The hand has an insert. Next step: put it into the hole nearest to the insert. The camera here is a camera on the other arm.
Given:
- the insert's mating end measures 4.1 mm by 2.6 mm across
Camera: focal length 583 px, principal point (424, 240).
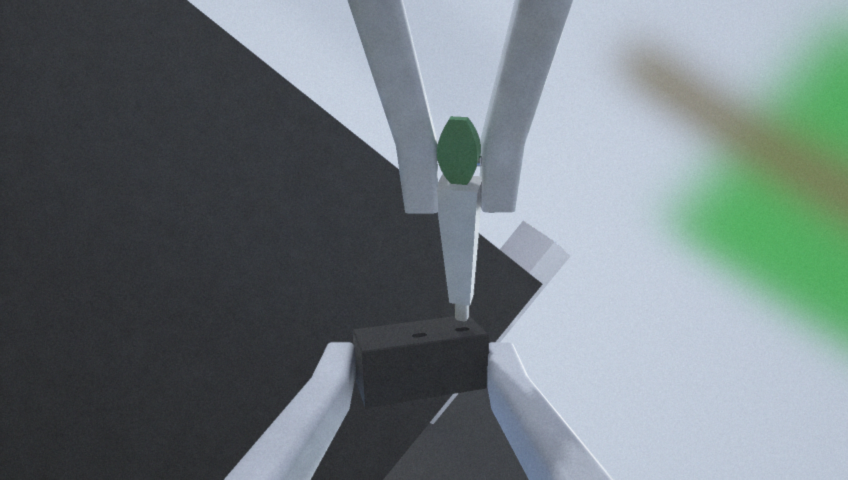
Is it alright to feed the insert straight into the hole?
No. Swing the insert's rear end 21 degrees to the far side, pivoting on its leading end. Roll it 31 degrees counterclockwise, as seen from its rear end. Then guide it straight in.
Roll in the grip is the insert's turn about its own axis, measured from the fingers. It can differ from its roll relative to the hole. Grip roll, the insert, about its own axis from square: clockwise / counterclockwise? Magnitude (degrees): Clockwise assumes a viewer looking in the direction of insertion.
Unclear from this view: probably between 32 degrees clockwise and 4 degrees counterclockwise. A closer look or another angle would help.
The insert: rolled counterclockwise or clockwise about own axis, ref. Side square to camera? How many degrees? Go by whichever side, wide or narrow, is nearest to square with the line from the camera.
Can't tell exactly from this view: probably between 27 degrees clockwise and 9 degrees counterclockwise. A closer look or another angle would help.
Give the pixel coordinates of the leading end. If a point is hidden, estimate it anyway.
(461, 318)
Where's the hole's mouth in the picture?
(462, 329)
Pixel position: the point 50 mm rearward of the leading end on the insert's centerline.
(459, 175)
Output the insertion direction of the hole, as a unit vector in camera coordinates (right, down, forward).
[0.04, 0.97, 0.22]
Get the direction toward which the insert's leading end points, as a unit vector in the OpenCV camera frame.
[0.05, 0.83, 0.56]
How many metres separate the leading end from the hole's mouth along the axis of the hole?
0.0036 m
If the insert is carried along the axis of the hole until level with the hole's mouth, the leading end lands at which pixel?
(461, 329)
